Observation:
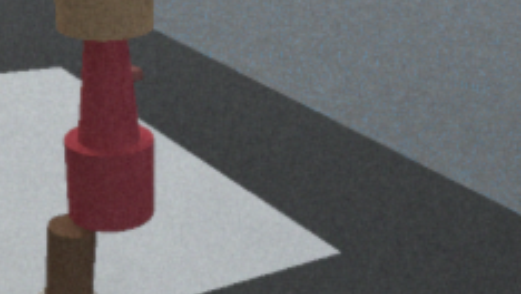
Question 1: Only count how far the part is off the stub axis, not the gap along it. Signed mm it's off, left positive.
-10.7 mm
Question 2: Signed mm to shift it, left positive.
10.7 mm
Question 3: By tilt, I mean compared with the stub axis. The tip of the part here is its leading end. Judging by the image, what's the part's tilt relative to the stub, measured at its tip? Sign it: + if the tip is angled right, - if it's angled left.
5.6°
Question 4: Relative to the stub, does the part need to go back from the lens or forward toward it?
Forward toward the lens, 7.4 mm.
